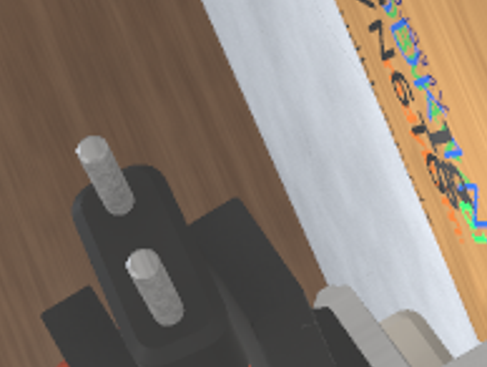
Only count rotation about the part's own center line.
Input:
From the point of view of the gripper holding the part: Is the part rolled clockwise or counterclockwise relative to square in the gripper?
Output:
Counterclockwise
